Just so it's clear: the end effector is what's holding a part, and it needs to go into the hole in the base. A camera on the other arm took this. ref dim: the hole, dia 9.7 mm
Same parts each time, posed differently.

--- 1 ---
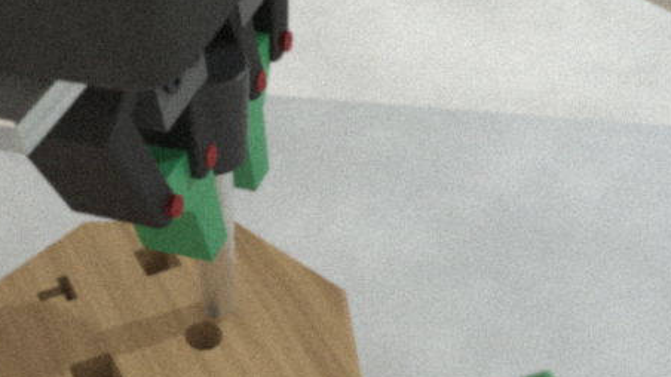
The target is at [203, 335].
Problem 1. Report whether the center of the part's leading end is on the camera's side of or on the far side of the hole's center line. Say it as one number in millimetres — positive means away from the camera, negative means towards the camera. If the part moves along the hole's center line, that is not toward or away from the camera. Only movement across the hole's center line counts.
9
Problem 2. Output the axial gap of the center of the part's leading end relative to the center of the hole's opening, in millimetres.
1 mm

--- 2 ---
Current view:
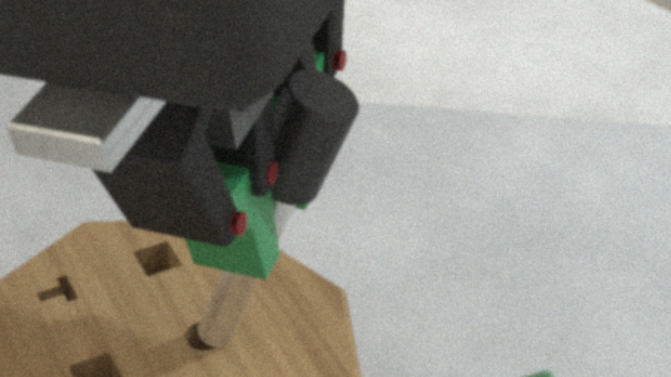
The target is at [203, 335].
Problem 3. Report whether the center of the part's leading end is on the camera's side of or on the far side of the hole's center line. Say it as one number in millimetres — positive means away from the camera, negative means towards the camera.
-1
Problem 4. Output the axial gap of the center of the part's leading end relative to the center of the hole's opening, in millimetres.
1 mm

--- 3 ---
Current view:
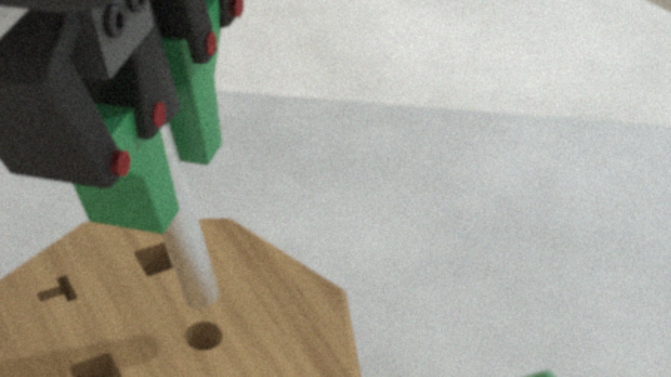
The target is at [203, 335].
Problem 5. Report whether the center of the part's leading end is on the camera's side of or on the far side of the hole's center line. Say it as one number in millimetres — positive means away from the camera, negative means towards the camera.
1
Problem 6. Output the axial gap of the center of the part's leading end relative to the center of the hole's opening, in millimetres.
13 mm

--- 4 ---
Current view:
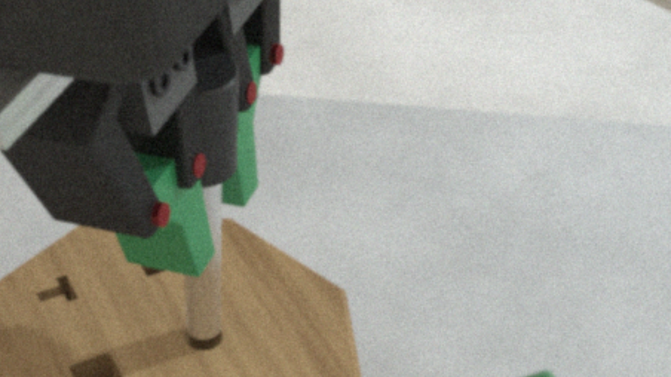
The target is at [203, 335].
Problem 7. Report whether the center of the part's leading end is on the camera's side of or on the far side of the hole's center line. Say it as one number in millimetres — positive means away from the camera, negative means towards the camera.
0
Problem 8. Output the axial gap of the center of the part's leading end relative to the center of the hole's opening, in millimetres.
3 mm

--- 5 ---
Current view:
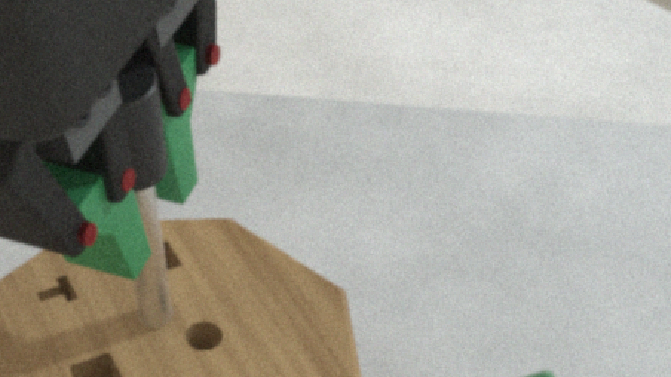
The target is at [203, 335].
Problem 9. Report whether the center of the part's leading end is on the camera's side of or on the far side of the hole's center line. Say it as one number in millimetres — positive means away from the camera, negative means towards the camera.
7
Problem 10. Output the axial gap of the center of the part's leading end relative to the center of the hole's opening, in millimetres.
0 mm
